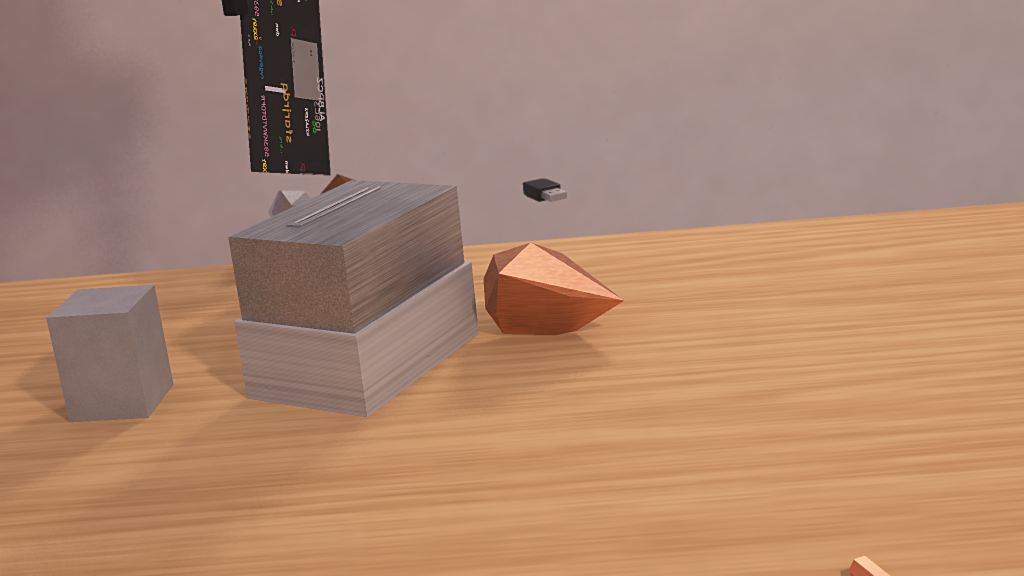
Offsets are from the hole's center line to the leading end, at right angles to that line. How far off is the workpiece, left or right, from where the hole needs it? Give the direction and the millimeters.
15.9 mm left

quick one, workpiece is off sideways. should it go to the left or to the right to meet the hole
to the right

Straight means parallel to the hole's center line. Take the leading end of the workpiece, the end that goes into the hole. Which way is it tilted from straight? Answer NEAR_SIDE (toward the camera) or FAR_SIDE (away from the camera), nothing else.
NEAR_SIDE

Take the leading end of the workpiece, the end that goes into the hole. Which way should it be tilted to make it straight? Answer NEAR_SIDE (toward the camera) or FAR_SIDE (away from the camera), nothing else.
FAR_SIDE

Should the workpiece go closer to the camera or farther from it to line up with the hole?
Farther

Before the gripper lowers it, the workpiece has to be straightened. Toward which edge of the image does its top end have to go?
Left

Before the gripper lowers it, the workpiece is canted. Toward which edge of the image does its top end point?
Right
